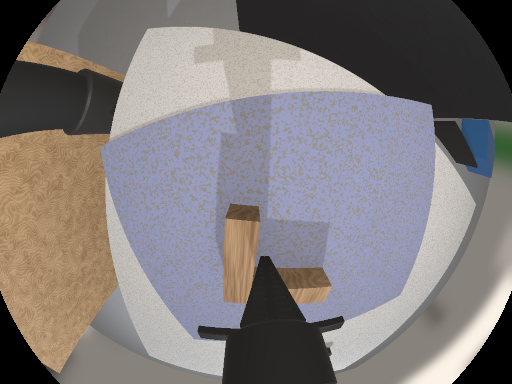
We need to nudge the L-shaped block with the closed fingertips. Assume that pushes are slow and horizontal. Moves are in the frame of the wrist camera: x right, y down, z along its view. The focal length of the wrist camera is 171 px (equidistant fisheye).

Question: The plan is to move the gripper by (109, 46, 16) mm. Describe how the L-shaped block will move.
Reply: It slides along with almost no turn.

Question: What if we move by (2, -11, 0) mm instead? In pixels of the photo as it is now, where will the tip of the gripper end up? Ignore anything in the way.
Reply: (266, 247)

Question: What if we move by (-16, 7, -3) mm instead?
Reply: (248, 265)

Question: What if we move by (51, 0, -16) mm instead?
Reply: (317, 260)

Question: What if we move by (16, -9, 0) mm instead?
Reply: (281, 248)

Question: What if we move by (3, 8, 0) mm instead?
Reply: (267, 264)
